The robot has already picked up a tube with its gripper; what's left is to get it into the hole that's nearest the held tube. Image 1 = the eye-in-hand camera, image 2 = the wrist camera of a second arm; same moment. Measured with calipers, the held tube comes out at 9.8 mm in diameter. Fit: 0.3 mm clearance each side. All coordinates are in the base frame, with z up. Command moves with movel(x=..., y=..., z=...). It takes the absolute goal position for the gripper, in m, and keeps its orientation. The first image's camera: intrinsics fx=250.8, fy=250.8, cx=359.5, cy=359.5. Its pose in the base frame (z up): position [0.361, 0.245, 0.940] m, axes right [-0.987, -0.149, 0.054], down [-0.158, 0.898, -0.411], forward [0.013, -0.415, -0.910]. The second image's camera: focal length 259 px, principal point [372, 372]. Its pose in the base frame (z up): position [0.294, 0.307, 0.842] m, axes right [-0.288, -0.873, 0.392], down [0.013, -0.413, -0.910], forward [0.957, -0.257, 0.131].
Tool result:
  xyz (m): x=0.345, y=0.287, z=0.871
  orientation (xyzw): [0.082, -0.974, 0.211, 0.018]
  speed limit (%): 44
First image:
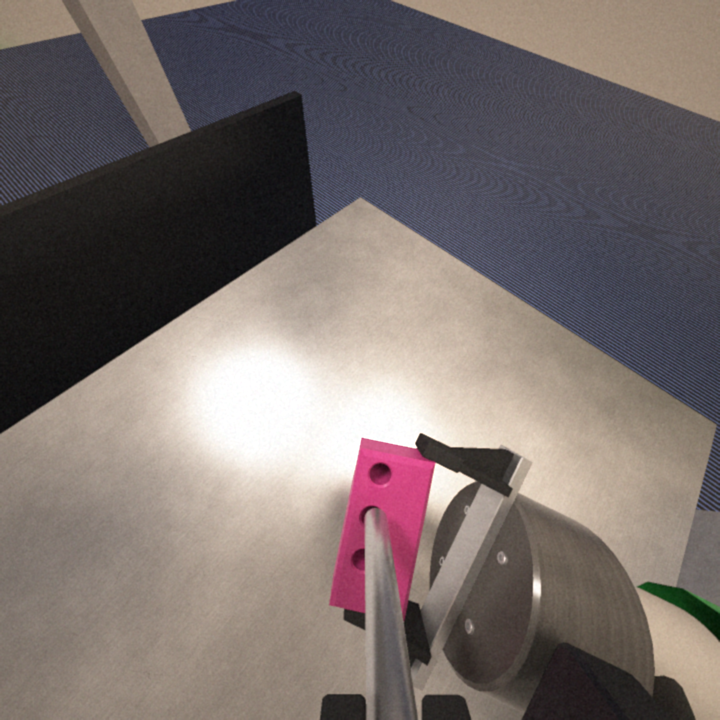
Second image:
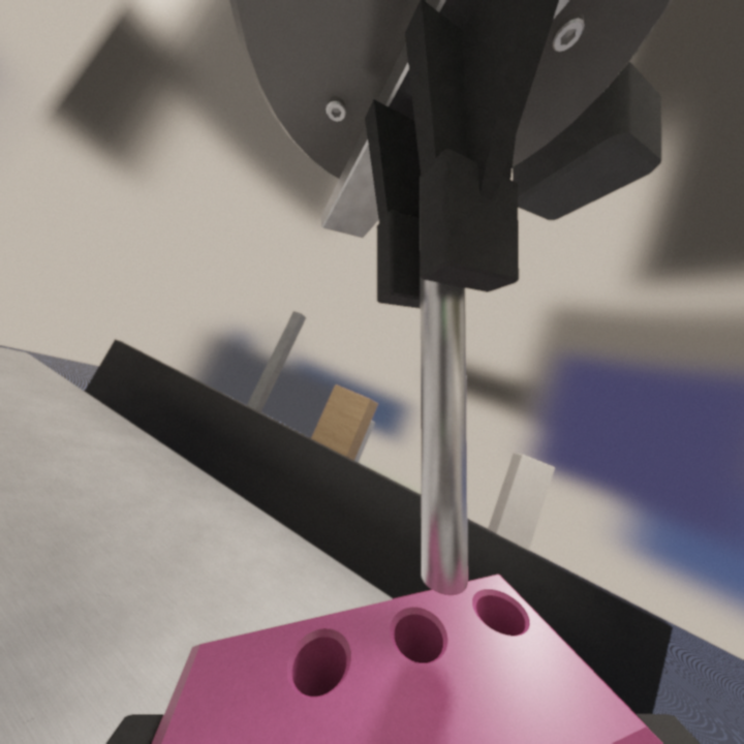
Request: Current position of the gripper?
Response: x=0.345, y=0.287, z=0.871
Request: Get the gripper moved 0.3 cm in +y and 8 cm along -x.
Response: movel(x=0.265, y=0.290, z=0.871)
